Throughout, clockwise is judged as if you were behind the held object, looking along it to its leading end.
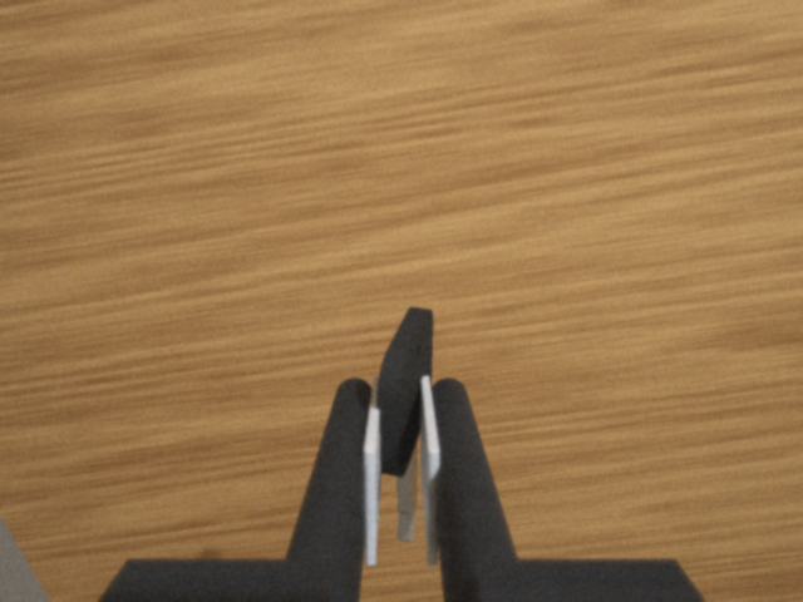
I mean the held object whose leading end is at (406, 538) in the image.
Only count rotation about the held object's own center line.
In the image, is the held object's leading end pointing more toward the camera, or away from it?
away

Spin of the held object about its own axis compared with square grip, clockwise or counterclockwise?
clockwise
